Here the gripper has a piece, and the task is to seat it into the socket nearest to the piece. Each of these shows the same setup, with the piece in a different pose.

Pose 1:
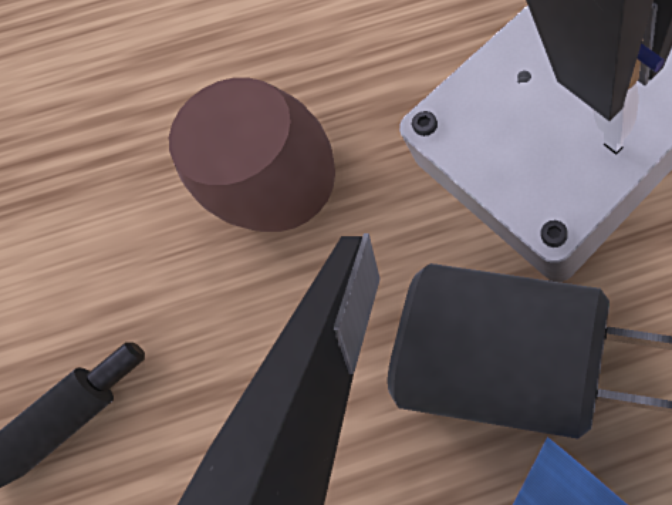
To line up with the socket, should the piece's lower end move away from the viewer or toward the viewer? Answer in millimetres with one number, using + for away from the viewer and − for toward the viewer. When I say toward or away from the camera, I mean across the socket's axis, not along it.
0
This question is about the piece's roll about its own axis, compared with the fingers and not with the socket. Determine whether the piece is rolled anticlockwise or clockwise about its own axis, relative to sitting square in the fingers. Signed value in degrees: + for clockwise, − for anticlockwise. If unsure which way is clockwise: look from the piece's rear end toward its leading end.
0
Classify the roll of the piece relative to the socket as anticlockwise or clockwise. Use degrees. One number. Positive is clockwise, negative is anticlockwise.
0
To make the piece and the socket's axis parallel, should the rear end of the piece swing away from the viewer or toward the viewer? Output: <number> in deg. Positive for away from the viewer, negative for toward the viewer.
0
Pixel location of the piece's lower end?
(613, 143)
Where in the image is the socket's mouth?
(613, 145)
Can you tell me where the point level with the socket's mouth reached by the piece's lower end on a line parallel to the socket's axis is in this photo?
(613, 145)

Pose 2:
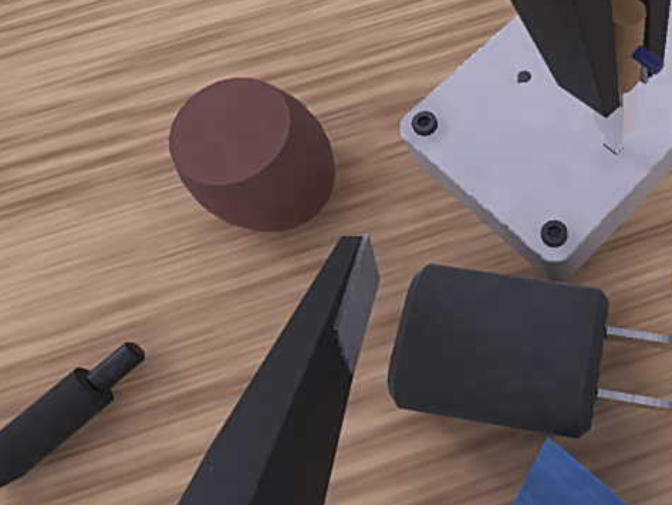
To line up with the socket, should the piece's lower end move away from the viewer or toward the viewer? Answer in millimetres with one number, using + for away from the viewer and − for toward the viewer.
0
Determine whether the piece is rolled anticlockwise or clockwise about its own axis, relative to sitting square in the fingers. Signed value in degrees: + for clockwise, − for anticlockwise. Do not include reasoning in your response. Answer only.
-2
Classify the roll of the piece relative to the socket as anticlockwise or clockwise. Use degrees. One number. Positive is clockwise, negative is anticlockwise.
0
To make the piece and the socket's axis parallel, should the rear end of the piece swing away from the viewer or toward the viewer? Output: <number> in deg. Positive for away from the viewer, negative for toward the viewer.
0
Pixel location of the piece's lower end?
(613, 145)
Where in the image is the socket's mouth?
(613, 145)
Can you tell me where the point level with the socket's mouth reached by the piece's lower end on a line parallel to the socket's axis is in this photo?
(613, 146)

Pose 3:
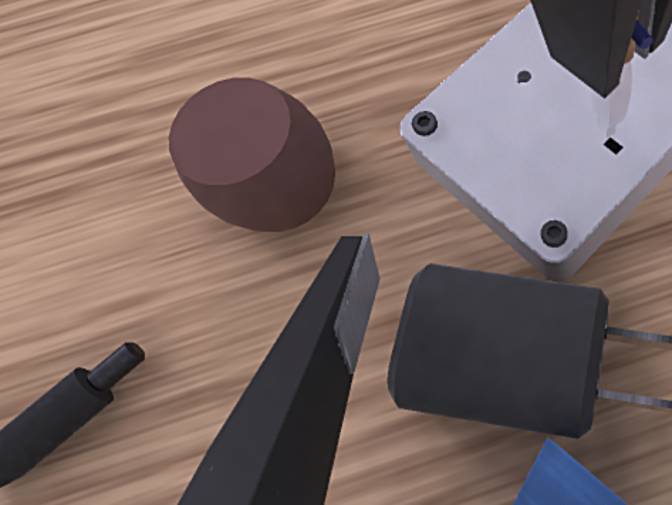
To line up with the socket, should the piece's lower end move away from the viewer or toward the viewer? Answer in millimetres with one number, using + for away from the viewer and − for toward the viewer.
-1
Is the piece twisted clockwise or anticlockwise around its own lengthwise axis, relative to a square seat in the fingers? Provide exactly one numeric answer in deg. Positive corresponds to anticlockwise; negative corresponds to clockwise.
-16
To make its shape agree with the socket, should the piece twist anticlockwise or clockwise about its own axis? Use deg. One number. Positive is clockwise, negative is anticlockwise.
-16
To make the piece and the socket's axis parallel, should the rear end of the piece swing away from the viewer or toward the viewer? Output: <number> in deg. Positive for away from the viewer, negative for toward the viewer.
-2
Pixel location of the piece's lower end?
(606, 129)
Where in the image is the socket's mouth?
(613, 145)
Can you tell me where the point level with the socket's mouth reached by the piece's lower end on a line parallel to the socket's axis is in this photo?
(606, 143)

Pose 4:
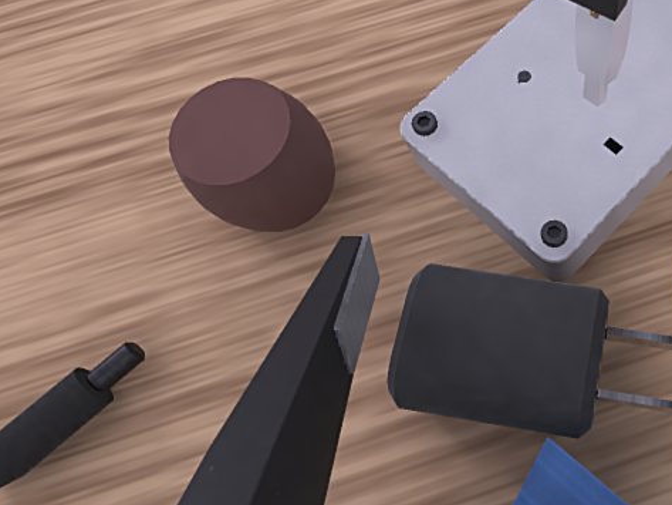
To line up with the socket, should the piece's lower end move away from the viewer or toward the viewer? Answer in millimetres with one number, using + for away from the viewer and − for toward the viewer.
5
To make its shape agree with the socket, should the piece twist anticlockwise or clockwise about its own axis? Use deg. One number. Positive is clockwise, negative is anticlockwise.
-2
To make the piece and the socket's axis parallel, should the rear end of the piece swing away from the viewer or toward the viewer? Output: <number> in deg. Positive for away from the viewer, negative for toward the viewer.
-15
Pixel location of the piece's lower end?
(594, 99)
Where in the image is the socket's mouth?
(613, 145)
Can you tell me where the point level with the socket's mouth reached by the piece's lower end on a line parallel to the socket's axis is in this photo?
(595, 165)

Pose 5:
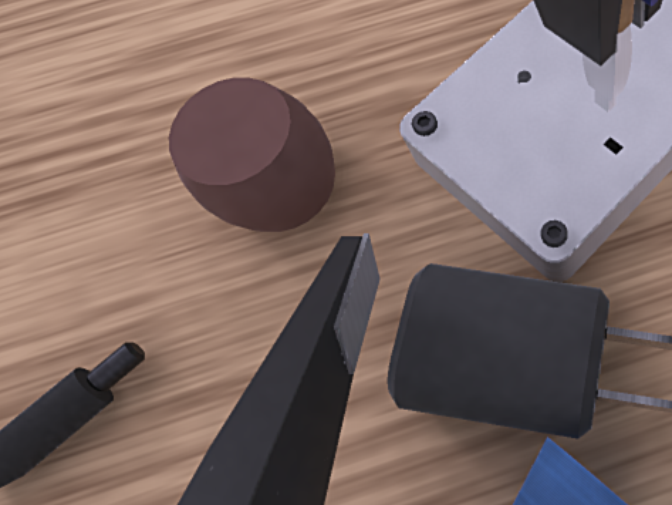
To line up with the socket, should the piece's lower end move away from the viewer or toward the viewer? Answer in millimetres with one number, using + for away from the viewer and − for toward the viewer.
-2
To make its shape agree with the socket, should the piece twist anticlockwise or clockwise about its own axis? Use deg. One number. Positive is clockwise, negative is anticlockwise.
0
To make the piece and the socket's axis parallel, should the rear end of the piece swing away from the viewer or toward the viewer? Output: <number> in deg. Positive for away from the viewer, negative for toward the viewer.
-1
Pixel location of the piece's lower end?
(605, 104)
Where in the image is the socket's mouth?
(613, 145)
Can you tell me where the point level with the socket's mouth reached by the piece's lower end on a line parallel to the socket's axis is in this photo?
(604, 136)

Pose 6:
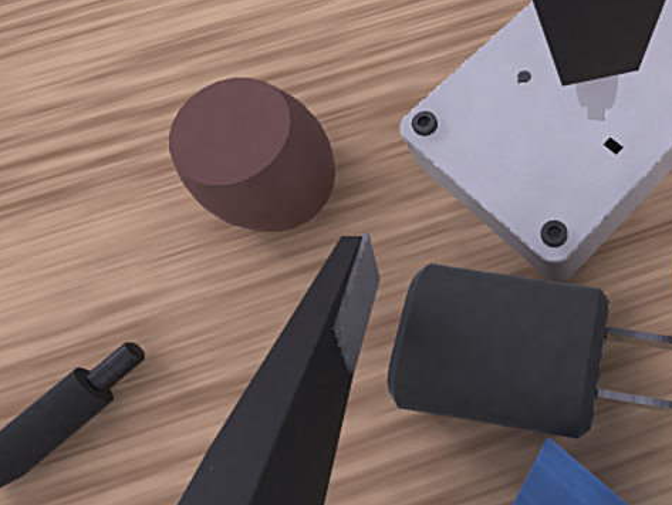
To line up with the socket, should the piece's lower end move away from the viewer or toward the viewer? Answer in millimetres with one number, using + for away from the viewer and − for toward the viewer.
0
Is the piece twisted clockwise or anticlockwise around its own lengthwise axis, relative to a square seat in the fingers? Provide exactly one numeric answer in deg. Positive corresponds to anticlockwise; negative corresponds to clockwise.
-19
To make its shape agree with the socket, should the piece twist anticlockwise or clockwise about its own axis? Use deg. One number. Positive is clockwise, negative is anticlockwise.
36
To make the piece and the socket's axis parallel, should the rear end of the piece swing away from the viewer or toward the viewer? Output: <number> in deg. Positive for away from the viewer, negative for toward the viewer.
-1
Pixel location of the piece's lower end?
(596, 115)
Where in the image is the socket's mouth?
(613, 145)
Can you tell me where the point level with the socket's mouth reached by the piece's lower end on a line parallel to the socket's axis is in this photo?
(596, 145)

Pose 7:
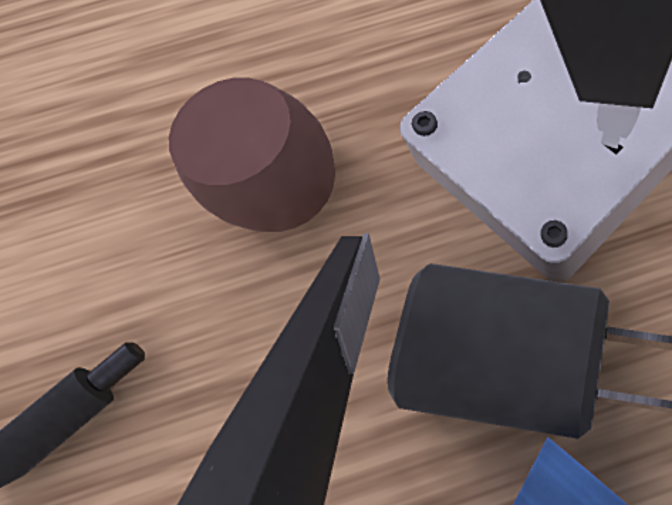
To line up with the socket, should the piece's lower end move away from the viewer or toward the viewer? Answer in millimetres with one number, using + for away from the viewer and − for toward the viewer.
2
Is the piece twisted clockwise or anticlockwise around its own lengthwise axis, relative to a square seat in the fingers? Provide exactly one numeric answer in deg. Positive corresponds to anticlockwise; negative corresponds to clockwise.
-9
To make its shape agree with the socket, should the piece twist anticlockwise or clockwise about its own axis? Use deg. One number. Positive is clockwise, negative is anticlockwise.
25
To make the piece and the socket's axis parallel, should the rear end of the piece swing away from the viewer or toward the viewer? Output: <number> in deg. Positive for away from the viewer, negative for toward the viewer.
-2
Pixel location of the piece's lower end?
(610, 142)
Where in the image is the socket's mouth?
(613, 145)
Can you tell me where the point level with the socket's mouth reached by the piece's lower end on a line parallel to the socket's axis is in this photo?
(609, 153)

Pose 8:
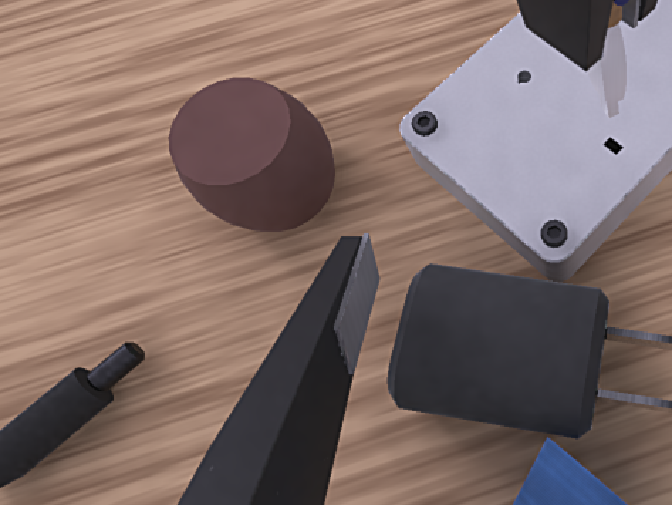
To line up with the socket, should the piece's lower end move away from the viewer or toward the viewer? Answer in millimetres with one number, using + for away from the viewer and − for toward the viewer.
3
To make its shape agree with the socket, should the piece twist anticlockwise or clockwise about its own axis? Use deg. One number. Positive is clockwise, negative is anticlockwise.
-21
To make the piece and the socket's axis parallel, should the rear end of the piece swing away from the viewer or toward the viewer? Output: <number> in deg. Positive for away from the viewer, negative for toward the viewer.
-3
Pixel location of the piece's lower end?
(609, 109)
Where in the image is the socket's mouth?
(613, 145)
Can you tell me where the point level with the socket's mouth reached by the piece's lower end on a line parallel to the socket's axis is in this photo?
(608, 156)
